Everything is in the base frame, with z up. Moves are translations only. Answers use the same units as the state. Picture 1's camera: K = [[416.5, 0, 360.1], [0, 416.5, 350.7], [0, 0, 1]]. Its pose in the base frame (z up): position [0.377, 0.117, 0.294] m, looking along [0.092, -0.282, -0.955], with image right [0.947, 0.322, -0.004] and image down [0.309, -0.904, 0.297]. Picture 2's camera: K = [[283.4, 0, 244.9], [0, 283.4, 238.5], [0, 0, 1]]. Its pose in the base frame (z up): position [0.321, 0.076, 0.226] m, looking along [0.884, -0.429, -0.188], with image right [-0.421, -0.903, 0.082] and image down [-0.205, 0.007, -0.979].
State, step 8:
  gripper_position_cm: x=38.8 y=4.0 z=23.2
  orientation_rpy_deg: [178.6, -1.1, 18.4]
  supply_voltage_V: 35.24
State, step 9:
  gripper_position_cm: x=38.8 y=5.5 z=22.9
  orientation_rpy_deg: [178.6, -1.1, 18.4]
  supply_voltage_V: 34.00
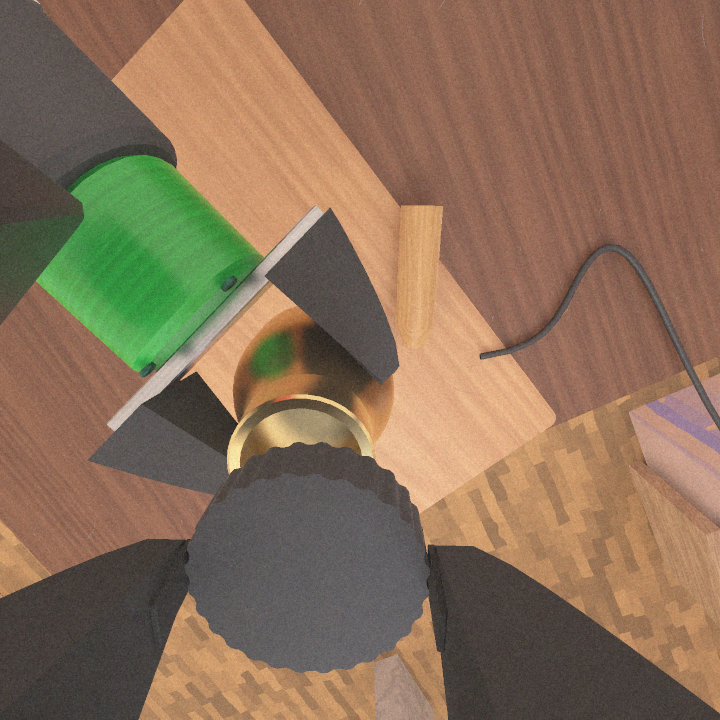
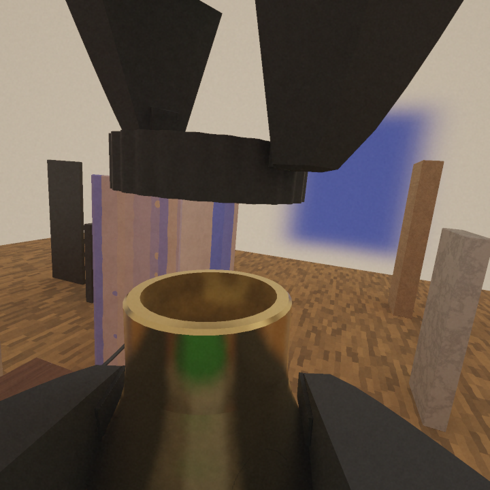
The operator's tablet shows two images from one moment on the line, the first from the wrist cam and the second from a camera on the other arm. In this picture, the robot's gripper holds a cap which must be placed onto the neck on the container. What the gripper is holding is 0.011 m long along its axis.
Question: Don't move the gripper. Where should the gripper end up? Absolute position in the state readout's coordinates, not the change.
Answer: x=38.8 y=5.5 z=22.9

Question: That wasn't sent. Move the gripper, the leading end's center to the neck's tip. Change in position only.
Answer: x=-0.6 y=0.1 z=-2.3

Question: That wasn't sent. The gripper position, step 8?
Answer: x=38.8 y=4.0 z=23.2

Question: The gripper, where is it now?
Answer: x=38.8 y=5.5 z=22.9
